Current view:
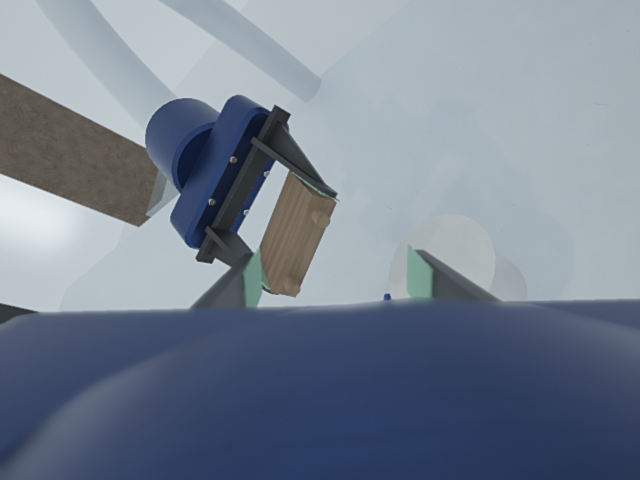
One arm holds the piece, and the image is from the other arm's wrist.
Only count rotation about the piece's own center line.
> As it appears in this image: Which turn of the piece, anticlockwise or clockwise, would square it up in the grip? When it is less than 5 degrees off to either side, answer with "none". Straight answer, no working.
Clockwise
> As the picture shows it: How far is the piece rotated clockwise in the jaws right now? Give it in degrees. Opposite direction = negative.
-8
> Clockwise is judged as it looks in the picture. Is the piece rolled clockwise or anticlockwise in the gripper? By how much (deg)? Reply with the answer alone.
Anticlockwise, 8 degrees
